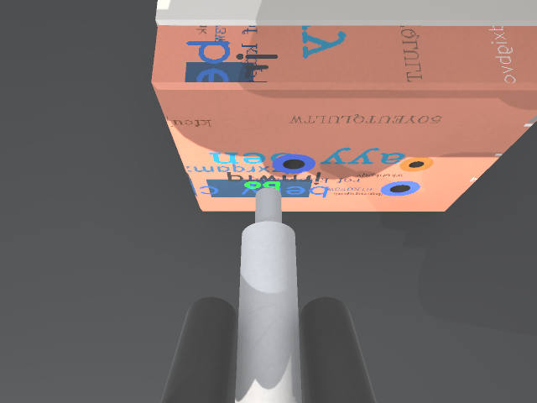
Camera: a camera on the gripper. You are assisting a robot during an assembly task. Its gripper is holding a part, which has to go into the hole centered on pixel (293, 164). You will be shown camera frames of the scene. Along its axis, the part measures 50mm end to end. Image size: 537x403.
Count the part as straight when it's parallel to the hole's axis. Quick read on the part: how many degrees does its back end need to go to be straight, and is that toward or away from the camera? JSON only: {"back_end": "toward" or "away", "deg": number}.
{"back_end": "away", "deg": 15}
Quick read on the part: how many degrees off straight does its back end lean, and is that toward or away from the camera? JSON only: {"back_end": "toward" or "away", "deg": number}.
{"back_end": "toward", "deg": 15}
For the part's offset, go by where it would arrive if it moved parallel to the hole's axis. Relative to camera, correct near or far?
Far
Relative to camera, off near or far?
Near
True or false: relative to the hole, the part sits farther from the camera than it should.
False
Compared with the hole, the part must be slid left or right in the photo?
Right
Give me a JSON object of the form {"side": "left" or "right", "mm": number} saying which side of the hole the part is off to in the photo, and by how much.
{"side": "left", "mm": 6.0}
